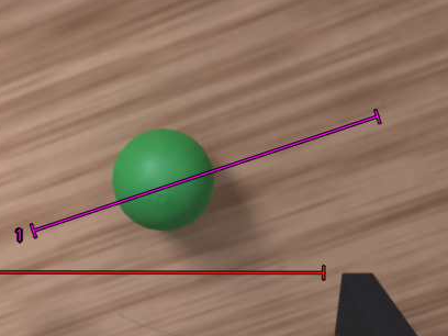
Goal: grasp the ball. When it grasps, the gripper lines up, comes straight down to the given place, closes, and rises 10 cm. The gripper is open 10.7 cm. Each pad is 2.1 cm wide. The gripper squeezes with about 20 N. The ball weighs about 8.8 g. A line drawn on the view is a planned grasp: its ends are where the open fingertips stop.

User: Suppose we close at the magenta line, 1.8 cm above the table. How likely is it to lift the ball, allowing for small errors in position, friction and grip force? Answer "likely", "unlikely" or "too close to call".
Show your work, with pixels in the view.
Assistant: Open fingertips: (33, 230) and (377, 116)
Way in: clear.
The fingers overlap it by 1.2 cm from their tips.
Width at the pads: 2.9 cm
Once gripped, the pads press on it about 10° from head-on.
Weight: about 8.8 g
Center of mass: (163, 180), 0.1 cm horizontally from the middle of where it's gripped
The pads can hold that.
Answer: likely
